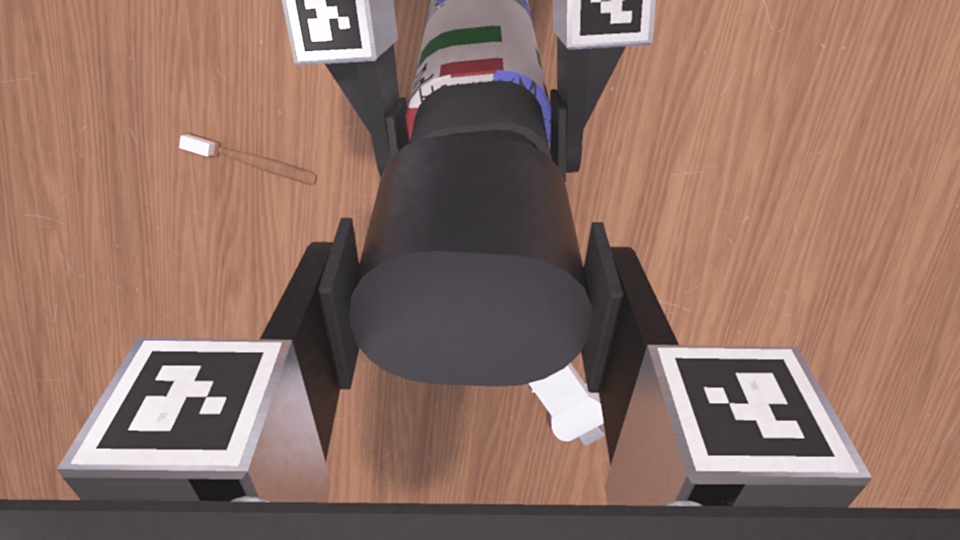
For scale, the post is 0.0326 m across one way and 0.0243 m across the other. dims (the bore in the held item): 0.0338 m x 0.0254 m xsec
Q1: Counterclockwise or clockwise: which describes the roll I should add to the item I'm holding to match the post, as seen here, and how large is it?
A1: Counterclockwise, 9.6°.

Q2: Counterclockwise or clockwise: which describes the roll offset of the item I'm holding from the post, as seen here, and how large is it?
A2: Clockwise, 9.6°.

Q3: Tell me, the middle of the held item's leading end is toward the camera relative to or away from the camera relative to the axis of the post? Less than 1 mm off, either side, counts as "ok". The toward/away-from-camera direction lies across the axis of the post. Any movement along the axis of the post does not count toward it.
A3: Toward

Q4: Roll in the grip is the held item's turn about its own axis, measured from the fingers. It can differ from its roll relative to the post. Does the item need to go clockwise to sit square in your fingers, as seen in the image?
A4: No

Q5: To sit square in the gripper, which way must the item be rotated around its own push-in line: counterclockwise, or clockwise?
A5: It must be rotated counterclockwise, by 2.8 degrees.

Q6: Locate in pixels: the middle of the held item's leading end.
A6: (472, 202)

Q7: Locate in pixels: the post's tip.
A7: (479, 175)

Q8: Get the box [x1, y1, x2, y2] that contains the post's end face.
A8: [405, 123, 552, 221]

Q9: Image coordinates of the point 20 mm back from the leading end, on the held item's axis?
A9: (471, 265)

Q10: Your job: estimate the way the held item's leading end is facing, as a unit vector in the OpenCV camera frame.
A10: [0.00, -0.64, 0.77]

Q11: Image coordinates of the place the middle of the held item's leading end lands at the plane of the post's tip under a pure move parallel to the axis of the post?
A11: (473, 167)

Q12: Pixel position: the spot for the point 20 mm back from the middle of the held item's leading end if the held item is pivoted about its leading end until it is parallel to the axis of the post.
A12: (471, 265)
